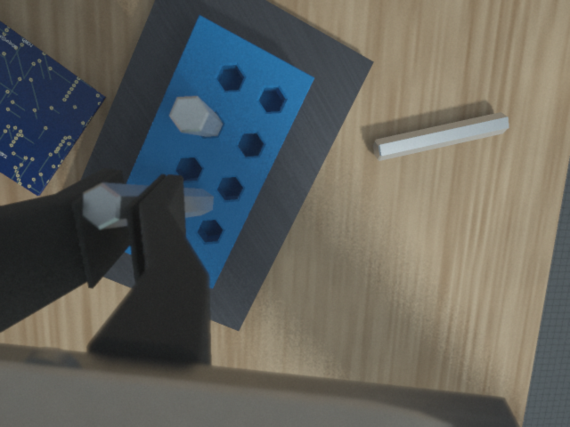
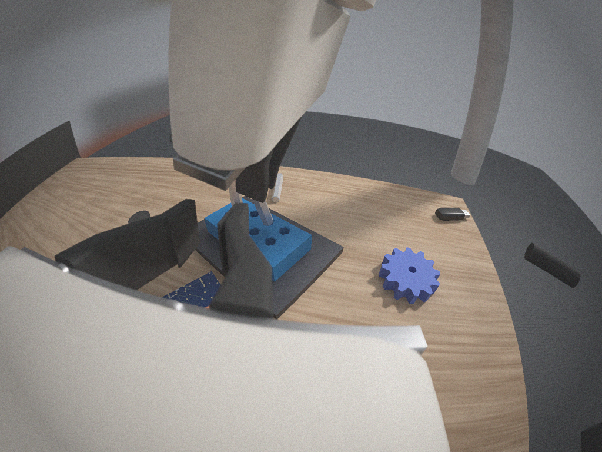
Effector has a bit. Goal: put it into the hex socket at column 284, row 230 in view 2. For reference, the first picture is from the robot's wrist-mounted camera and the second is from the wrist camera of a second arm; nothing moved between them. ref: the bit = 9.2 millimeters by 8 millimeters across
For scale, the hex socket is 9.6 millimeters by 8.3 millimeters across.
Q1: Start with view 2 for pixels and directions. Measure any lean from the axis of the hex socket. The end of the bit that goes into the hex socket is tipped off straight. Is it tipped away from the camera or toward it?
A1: away

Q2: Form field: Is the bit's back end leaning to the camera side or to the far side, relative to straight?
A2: The back end leans 10° to the camera side.

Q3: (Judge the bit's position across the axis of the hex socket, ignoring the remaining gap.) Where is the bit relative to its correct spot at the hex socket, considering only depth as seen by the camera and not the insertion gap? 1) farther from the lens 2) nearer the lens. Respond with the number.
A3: 1

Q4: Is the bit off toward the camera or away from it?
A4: away

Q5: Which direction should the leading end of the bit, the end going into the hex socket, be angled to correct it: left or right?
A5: left

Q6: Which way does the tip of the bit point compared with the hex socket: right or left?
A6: Right

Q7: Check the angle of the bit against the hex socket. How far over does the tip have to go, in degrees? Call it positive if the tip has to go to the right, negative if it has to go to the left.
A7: -12°

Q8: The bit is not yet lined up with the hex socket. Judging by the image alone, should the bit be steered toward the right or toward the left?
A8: Toward the right

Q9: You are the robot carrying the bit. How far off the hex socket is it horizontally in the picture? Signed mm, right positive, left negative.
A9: -12.0 mm

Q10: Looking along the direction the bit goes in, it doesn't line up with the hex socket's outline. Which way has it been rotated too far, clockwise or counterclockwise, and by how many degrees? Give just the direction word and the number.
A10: counterclockwise 22

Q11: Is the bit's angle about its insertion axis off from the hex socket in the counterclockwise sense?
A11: Yes.
